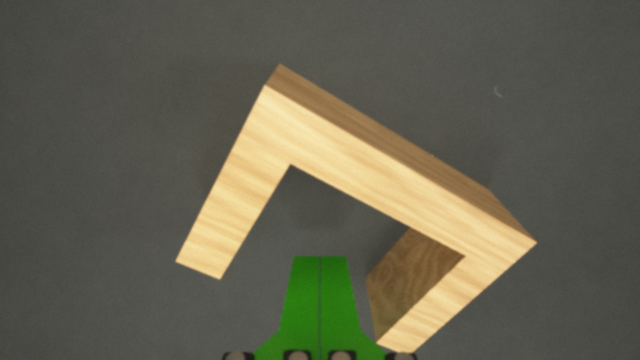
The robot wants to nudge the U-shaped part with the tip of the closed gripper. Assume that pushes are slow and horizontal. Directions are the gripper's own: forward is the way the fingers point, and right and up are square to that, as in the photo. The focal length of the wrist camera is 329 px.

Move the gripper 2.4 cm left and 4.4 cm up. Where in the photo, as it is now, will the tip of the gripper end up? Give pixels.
(240, 161)

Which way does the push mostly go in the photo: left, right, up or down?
up

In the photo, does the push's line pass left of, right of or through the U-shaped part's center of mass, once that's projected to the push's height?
Left of it

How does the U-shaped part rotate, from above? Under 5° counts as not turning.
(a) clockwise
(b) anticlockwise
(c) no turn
a

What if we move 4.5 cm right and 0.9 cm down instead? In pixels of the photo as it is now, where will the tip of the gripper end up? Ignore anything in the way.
(440, 289)
